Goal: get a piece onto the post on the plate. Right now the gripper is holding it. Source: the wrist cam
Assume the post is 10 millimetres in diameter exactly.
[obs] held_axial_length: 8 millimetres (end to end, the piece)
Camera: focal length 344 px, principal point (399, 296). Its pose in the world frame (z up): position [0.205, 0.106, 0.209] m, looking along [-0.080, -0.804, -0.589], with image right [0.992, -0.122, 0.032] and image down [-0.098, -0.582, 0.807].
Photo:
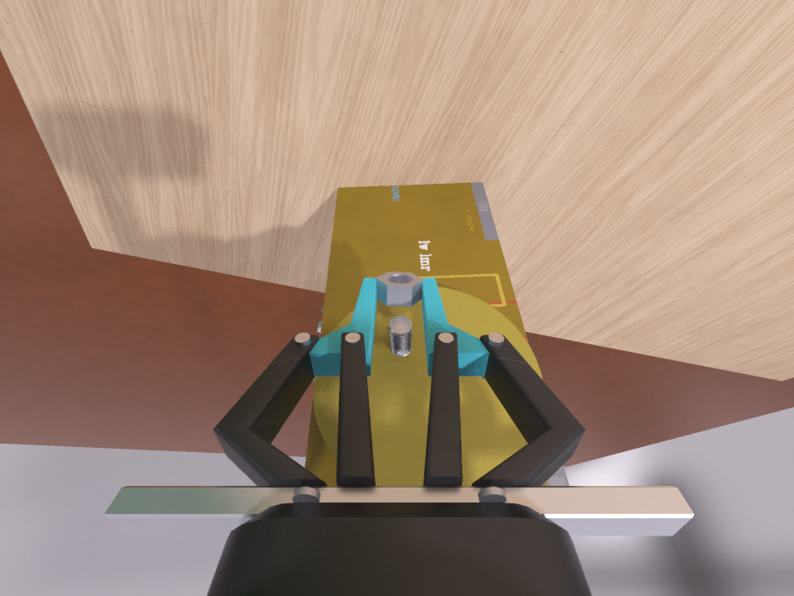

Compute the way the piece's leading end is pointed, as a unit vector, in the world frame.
[-0.17, -0.84, 0.52]
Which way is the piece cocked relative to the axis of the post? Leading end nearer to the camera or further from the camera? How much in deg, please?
Nearer, 31°
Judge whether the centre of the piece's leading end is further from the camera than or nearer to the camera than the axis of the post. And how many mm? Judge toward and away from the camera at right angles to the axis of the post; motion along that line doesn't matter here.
Further, 4.4 mm
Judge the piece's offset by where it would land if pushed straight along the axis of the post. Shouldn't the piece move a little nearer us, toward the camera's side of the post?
Yes
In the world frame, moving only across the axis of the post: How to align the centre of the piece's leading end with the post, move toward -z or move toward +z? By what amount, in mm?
+z, 4.4 mm
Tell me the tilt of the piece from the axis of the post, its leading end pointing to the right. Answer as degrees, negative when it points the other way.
-4
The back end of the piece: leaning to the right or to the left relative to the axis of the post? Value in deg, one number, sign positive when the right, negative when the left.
+4
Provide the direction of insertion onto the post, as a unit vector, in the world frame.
[-0.10, -0.99, 0.00]
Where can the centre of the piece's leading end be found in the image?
(398, 298)
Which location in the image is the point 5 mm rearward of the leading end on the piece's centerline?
(399, 287)
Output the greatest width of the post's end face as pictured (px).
23 px
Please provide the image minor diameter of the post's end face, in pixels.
19 px
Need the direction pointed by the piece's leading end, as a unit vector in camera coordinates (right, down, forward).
[-0.04, 0.92, 0.38]
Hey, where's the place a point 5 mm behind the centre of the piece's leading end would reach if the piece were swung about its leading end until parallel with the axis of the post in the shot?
(398, 291)
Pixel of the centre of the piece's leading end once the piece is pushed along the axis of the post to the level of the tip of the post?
(399, 315)
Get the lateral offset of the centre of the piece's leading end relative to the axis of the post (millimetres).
4.4 mm
